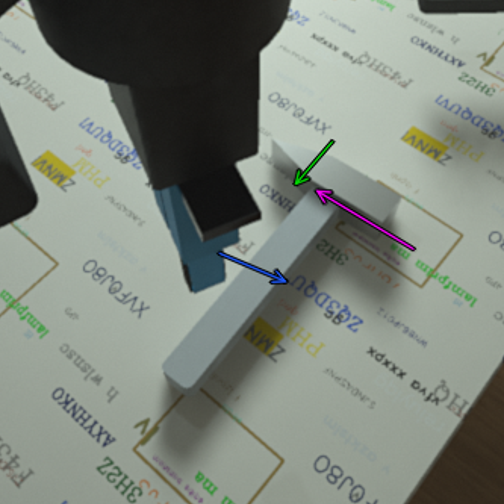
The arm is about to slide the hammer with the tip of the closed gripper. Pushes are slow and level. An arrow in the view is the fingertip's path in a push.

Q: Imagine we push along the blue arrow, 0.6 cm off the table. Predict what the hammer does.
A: It slides, and turns counterclockwise by about 25° (seen from above).
